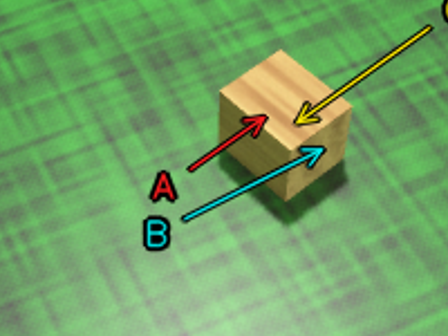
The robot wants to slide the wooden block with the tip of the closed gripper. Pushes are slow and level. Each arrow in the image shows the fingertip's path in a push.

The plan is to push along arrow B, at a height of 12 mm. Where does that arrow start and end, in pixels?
From (184, 219) to (321, 149)

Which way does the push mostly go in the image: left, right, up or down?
right

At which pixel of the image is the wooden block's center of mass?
(283, 125)

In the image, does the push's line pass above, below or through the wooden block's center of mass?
Below it

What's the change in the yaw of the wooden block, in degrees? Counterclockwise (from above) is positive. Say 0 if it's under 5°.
52
